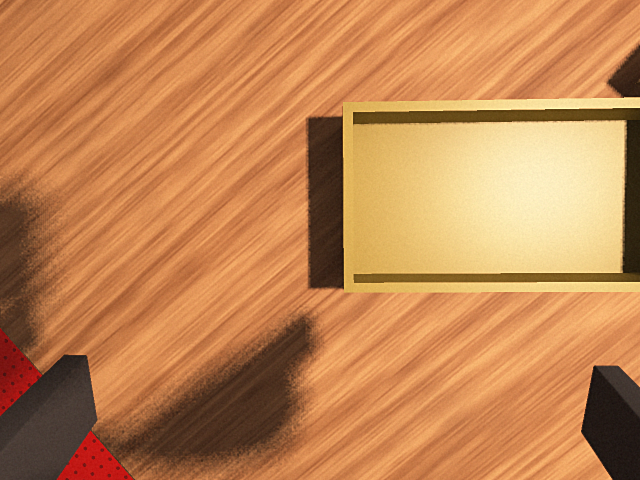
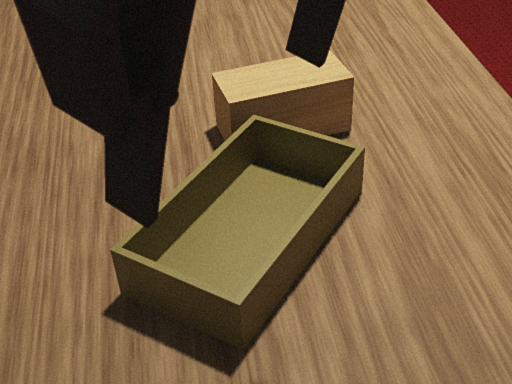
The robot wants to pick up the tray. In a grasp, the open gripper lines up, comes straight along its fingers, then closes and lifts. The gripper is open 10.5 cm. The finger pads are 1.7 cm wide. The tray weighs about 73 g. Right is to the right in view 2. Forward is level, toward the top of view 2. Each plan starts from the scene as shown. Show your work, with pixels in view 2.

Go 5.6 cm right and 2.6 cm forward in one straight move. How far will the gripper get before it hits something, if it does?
Path of the gripper's tip: (230, 122) to (378, 80)
Height above the table: 13.5 cm to 13.5 cm
Nothing is in the way.
Answer: All the way

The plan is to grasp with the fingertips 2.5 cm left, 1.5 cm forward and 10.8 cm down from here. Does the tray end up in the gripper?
Open fingertips: (122, 378) and (253, 232)
Their height above the table: 2.7 cm
Way in: clear.
The fingers overlap it by 0.8 cm from their tips.
Width at the pads: 0.3 cm
Once gripped, the pads press on it head-on.
Weight: about 73 g
Center of mass: (249, 223)
The pads can hold that.
Answer: Yes
